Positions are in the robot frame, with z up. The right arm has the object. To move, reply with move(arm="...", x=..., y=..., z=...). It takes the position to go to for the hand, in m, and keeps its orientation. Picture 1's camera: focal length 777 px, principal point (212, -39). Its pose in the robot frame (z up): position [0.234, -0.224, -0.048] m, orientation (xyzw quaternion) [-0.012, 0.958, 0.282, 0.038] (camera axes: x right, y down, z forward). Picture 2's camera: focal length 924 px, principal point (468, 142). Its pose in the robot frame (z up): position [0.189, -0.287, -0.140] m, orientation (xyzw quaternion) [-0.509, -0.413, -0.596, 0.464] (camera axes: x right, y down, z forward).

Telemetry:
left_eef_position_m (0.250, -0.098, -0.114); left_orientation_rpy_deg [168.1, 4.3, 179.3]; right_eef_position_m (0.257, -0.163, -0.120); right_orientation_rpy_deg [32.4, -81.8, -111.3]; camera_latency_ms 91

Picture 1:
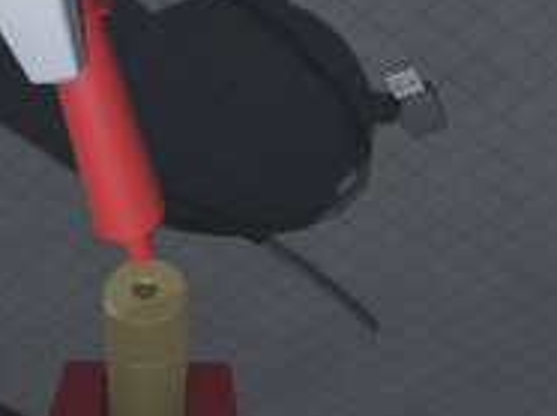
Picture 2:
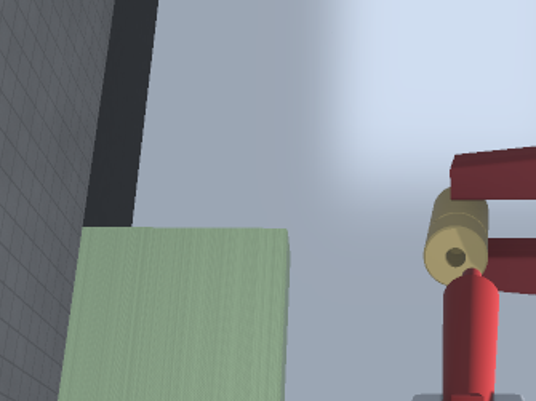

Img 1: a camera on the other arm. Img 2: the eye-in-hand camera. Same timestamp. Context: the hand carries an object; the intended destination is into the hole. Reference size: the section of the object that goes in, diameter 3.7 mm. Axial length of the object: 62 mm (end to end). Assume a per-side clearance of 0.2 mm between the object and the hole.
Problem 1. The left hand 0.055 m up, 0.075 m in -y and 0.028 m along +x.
move(arm="left", x=0.278, y=-0.173, z=-0.059)
